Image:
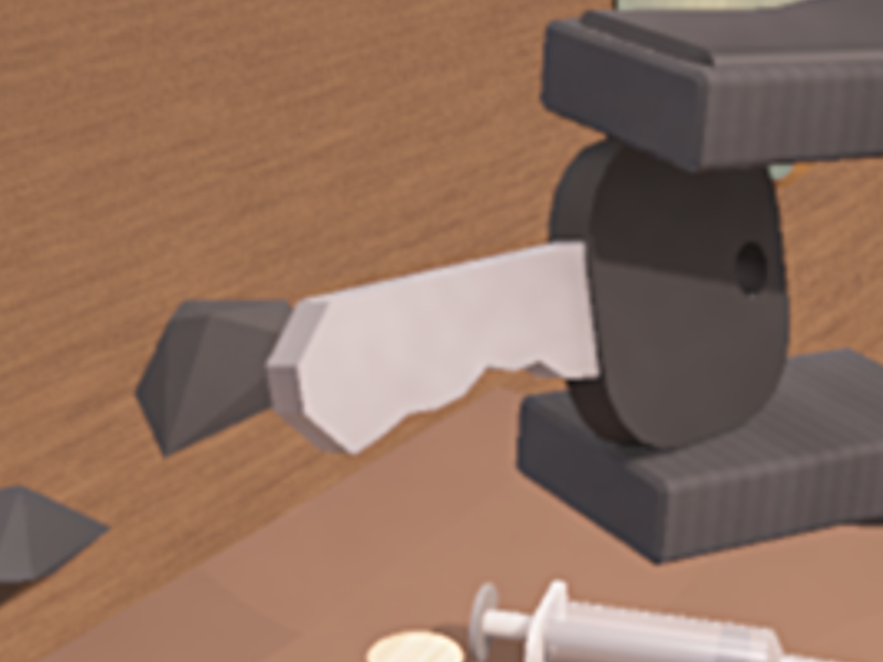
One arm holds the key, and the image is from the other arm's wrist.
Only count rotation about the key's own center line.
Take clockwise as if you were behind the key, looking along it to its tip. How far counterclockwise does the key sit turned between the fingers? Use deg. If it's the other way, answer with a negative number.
-15
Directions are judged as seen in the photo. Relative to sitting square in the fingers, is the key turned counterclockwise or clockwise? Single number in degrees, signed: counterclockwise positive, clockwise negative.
15
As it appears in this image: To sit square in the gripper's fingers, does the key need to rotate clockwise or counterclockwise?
Clockwise
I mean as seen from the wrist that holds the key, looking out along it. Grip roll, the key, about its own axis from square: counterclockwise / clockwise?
Clockwise
